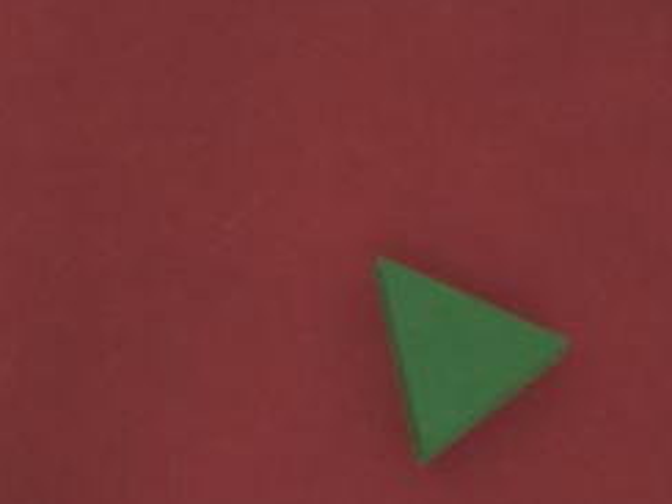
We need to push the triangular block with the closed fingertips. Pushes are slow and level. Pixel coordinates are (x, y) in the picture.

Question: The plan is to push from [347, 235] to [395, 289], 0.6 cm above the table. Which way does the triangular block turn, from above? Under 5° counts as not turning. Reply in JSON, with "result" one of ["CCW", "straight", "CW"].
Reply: {"result": "straight"}
